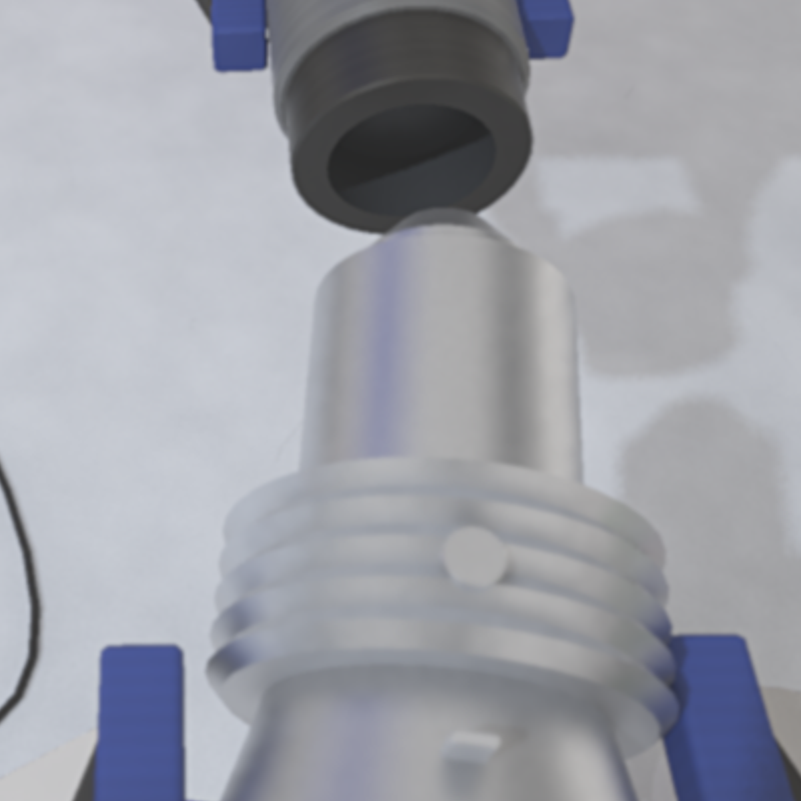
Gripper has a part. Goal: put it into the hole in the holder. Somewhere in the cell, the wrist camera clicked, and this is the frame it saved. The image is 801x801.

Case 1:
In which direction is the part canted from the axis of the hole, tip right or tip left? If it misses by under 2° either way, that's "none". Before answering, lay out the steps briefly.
Tip at [444, 239]
50 mm back along its center line: [432, 690]
If it were straight, that would be at [518, 692]
The difference has a component of 84.1 px left
At about 11.59 px/mm, that's 84.1 / 11.59 = 7.3 mm
Its rear end leans asin(7.3 / 50) = 8° that way, so its tip points right
=> Right

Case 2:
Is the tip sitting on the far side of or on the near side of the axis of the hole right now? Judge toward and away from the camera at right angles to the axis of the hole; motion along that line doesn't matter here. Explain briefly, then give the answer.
Tip at [444, 239], hole at [410, 163]
Gap along the axis ≈ 15.3 mm
Pushed straight in, it lands at [427, 136]
Its miss has a component of 23.9 px to the near side
Scale that way ≈ 5.55 px/mm
Offset = 23.9 / 5.55 = 4.3 mm
=> Near side
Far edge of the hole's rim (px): [419, 214]
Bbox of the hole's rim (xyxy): [327, 104, 496, 216]
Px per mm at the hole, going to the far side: 5.4
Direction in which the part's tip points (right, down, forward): [0.13, -0.84, 0.53]
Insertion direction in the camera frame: [-0.01, -0.83, 0.55]
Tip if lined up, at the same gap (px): [426, 265]
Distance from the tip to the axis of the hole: 4.9 mm
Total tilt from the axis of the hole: 8°
